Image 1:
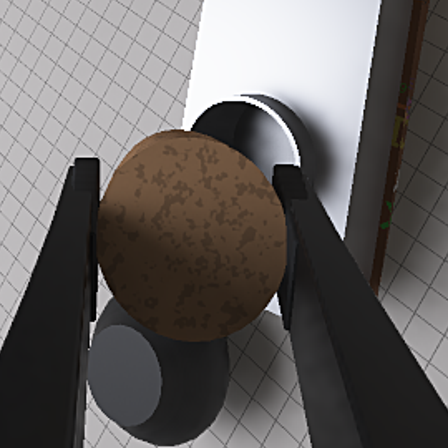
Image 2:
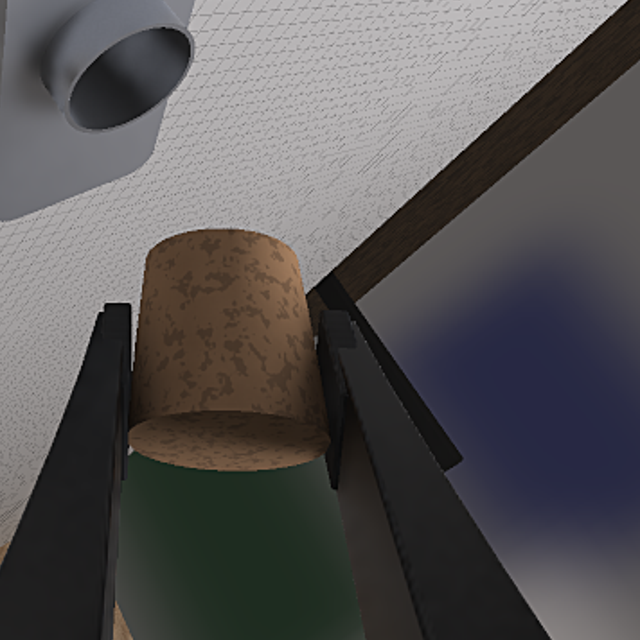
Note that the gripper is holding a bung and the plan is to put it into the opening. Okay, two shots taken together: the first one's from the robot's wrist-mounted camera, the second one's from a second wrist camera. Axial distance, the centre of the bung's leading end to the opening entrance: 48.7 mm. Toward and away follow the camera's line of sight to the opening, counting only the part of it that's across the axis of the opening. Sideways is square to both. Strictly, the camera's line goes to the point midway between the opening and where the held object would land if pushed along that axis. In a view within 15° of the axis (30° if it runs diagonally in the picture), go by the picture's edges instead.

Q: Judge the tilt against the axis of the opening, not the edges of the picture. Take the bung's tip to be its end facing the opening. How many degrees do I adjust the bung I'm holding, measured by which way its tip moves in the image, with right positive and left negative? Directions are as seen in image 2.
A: -30°
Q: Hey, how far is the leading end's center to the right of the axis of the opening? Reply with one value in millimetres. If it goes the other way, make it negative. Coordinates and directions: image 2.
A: -7.2
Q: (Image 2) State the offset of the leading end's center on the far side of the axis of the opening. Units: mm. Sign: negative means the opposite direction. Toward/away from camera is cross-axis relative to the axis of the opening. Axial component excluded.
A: -4.3
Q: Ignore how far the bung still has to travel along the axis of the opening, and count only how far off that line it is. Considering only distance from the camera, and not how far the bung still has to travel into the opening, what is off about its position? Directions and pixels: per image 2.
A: It is too close to the camera
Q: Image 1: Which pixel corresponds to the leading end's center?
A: (179, 199)
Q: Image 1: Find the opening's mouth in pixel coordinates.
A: (238, 161)
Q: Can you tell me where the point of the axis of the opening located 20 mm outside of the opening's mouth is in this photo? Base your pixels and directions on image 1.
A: (204, 170)
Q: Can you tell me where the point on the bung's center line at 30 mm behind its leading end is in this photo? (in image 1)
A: (190, 234)
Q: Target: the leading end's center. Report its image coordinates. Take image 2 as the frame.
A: (221, 264)
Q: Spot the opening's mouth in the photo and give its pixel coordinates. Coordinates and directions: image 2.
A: (131, 80)
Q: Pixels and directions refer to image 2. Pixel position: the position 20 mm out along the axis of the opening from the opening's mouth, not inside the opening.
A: (177, 143)
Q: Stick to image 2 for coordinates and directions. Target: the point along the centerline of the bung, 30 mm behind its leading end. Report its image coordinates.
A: (227, 428)
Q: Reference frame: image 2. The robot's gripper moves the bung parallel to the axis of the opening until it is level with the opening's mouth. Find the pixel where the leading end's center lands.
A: (100, 90)
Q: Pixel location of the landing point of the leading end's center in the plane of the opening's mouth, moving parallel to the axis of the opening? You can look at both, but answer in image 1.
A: (266, 171)
